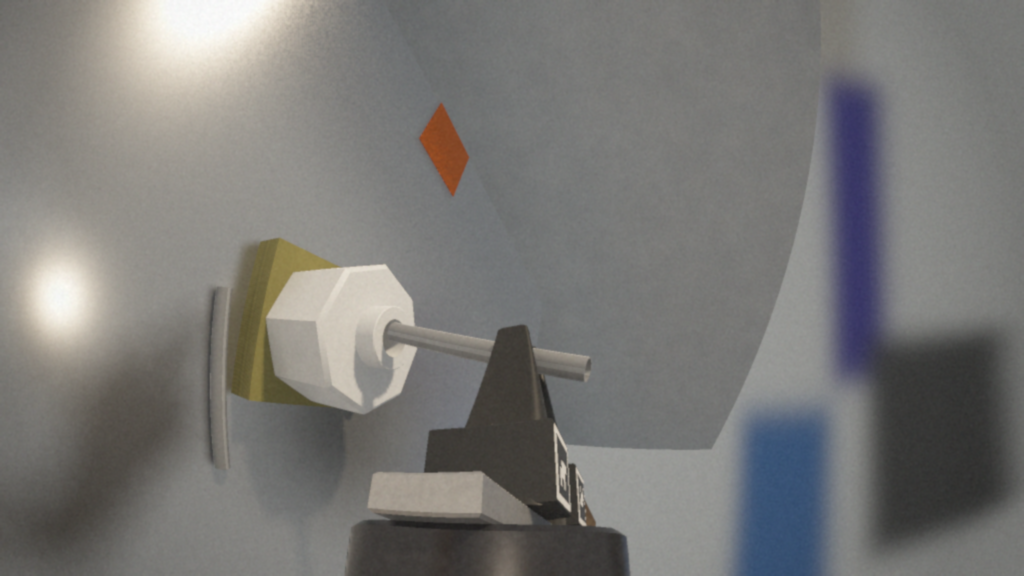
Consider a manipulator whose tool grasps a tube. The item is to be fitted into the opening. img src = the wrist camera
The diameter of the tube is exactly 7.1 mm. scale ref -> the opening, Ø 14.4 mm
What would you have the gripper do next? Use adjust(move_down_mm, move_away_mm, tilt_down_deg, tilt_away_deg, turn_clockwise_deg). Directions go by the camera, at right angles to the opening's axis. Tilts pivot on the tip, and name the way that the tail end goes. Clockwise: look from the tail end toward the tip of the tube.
adjust(2.3, 3.4, -7, 6, 0)
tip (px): (394, 331)
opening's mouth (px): (394, 338)
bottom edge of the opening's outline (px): (393, 357)
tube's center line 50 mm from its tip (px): (515, 357)
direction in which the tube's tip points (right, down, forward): [-0.88, -0.09, 0.46]
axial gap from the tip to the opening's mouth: 2.4 mm
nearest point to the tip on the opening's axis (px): (399, 338)
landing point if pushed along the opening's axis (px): (389, 331)
